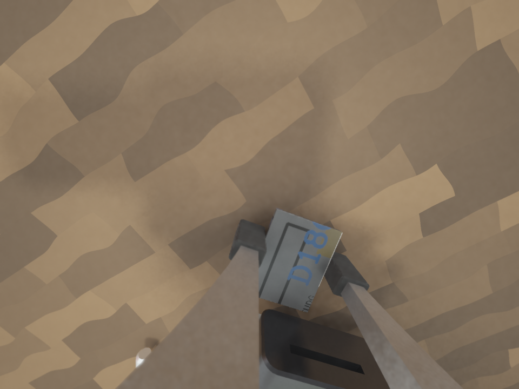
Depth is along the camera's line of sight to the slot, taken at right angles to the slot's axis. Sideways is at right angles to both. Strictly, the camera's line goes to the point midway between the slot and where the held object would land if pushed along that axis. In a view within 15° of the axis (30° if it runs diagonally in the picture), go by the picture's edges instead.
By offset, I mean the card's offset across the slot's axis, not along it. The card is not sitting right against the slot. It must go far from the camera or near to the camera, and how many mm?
Near to the camera, by 0.7 mm.

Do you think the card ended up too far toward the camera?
No

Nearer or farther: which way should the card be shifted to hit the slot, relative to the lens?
Nearer

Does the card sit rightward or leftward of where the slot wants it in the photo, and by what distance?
Leftward, 21.0 mm

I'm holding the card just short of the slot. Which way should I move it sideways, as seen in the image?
Right.

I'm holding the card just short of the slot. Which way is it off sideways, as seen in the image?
Left.

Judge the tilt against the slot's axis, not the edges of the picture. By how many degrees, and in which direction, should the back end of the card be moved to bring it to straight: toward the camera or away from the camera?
6°, toward the camera

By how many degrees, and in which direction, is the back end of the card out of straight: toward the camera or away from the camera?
6°, away from the camera

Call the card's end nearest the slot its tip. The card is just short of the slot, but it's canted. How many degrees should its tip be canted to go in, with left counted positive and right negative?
+5°

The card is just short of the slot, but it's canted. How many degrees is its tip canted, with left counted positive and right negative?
-5°

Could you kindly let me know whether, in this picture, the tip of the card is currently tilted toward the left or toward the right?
The tip is tilted toward the right.
